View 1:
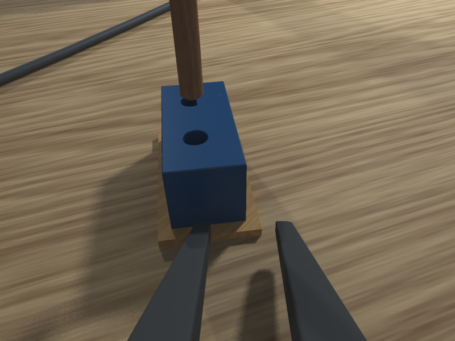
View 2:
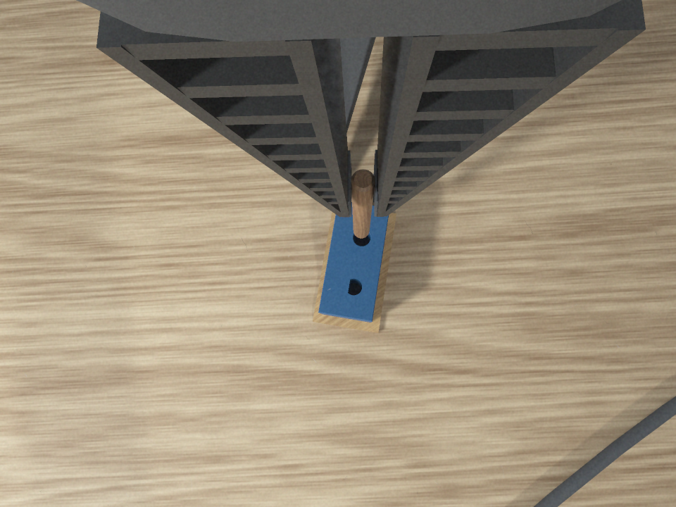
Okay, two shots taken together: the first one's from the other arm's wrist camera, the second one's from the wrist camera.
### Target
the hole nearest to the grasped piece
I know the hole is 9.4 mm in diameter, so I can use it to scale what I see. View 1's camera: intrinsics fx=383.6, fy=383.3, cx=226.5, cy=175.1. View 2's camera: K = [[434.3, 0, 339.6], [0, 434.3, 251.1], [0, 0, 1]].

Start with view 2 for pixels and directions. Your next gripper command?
It's lined up and straight, so guide it straight in.

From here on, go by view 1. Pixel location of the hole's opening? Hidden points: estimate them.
(195, 137)

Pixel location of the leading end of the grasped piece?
(192, 96)

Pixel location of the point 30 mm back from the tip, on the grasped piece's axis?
(183, 4)

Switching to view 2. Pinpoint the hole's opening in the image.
(361, 237)

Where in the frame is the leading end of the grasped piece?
(361, 230)

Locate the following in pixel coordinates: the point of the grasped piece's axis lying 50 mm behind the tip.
(362, 200)

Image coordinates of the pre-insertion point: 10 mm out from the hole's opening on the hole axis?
(361, 233)

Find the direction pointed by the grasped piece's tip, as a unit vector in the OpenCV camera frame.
[0.04, 0.18, 0.98]

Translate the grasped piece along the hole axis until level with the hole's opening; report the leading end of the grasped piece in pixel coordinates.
(361, 238)

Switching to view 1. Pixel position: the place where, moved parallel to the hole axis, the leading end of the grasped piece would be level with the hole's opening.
(195, 136)
